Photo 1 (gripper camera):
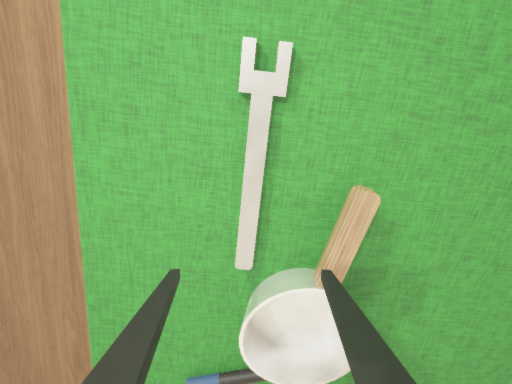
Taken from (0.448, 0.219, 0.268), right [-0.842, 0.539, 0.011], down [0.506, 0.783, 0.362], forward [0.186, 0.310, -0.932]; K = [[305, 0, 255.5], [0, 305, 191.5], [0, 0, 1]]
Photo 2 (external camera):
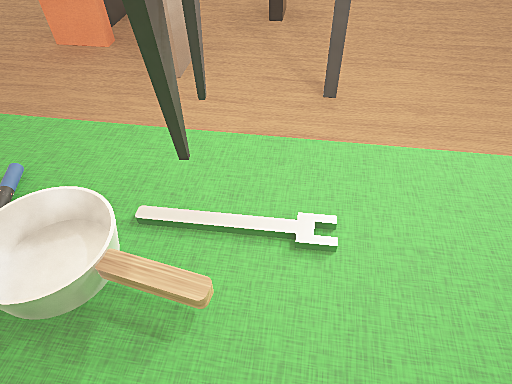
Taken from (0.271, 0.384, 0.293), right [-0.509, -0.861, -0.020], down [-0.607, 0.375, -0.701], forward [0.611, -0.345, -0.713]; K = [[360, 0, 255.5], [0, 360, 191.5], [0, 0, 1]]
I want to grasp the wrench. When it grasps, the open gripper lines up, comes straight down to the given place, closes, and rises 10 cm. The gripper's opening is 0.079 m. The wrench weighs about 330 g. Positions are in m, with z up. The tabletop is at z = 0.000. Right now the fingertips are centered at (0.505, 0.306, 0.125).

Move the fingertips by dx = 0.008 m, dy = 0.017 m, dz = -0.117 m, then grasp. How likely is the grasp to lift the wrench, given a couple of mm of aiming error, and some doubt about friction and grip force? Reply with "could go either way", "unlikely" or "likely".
could go either way

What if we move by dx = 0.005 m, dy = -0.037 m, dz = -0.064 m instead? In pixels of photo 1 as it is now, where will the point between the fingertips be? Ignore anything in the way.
(217, 186)

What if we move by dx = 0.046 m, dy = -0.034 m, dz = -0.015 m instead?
(155, 252)
